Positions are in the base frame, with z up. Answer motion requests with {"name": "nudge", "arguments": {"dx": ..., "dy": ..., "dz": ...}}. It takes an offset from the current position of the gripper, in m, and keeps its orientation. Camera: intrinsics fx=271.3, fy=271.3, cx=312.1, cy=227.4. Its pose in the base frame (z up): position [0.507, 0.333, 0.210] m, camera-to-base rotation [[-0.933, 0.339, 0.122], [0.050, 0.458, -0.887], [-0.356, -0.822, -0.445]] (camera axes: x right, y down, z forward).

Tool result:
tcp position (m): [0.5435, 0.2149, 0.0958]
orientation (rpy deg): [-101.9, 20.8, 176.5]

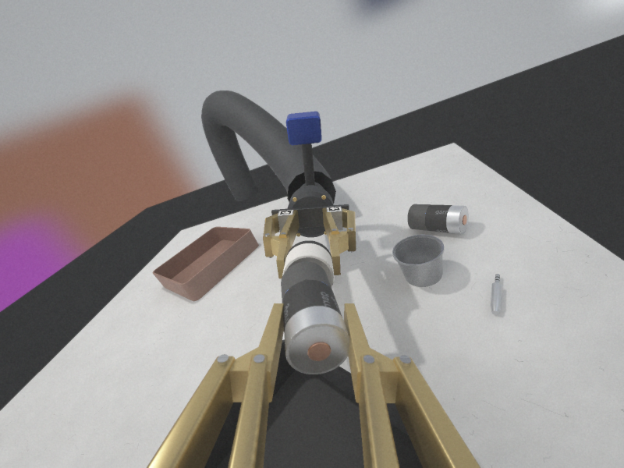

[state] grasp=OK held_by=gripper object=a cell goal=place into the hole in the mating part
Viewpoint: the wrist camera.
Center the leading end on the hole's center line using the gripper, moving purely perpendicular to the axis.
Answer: {"name": "nudge", "arguments": {"dx": -0.0024, "dy": 0.0001, "dz": -0.0009}}
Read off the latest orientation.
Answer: [-101.9, 20.8, 176.5]
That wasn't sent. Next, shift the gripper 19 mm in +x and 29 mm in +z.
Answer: {"name": "nudge", "arguments": {"dx": 0.0190, "dy": 0.0000, "dz": 0.0290}}
